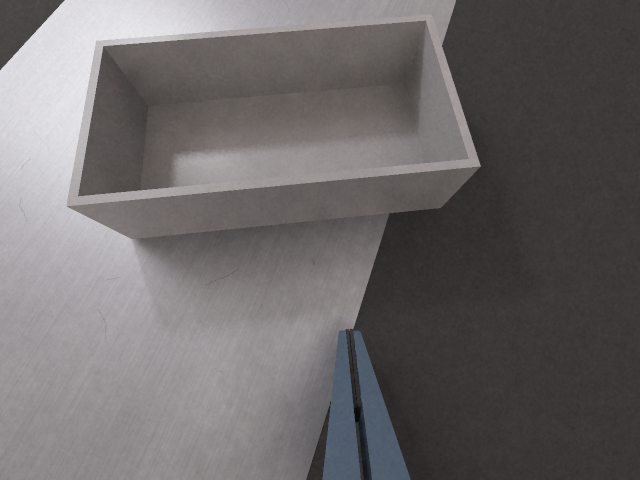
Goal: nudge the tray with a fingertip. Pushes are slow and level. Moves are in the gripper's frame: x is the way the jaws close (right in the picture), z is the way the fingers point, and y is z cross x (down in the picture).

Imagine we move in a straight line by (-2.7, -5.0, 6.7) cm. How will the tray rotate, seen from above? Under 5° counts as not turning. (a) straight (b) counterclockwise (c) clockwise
a

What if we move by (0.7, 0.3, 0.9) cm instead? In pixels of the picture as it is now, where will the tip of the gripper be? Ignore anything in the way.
(361, 324)

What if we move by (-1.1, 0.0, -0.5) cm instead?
(324, 347)

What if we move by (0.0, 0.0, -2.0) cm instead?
(352, 380)
